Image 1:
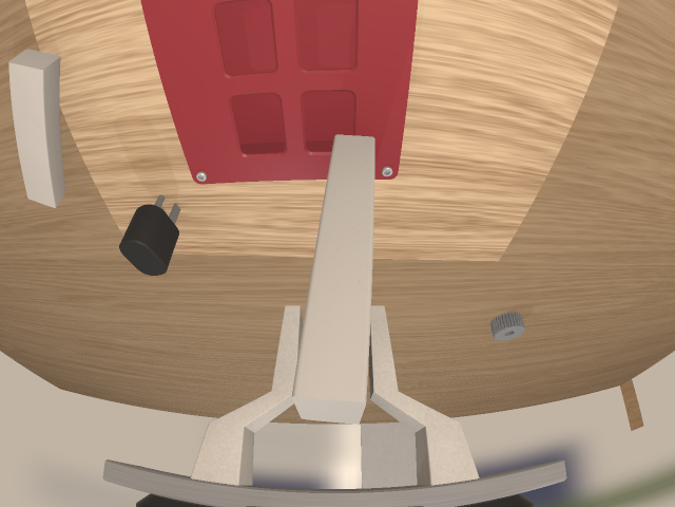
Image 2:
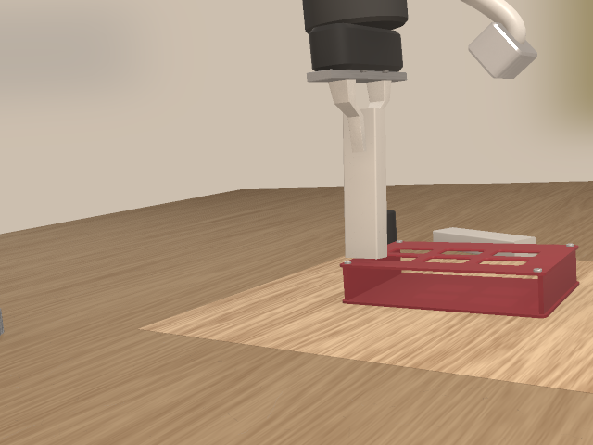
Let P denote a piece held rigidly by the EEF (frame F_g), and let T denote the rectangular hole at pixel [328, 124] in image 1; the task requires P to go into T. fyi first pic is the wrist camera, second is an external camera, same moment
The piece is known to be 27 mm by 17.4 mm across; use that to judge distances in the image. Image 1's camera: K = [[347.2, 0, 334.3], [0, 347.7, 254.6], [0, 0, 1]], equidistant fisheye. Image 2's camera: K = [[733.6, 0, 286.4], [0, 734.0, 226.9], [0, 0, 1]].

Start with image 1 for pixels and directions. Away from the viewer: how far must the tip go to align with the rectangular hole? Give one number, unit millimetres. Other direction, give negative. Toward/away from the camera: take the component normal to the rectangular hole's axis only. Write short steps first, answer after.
Image 1: tip at (353,160), rectangular hole at (328,124)
Image 2: tip at (366,257), rectangular hole at (395,257)
Let g be the gap along the axis, d the offset away from image 1's camera, and s the offset to the right in image 1
s ≈ 10.4 mm
In image 1 it looks 16.2 mm out along the axis: 0.5 g + 0.86 d - 0.06 s = 16.2
In image 2 it looks 1.6 mm out along the axis: 0.98 g + 0.07 d - 0.17 s = 1.6
Solving: g = 2.1 mm, d = 18.3 mm
=> -18.3
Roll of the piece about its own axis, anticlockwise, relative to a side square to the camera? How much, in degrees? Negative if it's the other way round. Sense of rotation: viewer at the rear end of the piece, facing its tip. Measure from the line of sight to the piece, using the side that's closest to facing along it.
+2
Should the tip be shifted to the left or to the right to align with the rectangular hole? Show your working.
Tip at (353,160), rectangular hole at (328,124)
Gap along the axis ≈ 2.0 mm
Pushed straight in, it lands at (353,158)
Its miss has a component of 23.7 px to the right
Scale that way ≈ 2.29 px/mm
Offset = 23.7 / 2.29 = 10.3 mm
=> left
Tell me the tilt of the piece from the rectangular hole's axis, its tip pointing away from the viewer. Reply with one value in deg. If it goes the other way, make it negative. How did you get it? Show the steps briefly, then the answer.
If it were straight, the piece would be seen about 36° from end-on
It's seen about 36° from end-on
Its rear end leans 36 - 36 = 0°
=> 0
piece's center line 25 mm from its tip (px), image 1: (350,197)
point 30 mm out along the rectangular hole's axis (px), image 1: (327,166)
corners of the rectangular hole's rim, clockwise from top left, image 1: (302,92), (354,92), (352,153), (306,153)
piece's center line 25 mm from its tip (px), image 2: (365,223)
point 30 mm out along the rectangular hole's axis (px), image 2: (392,217)
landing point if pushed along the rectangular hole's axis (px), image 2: (366,259)
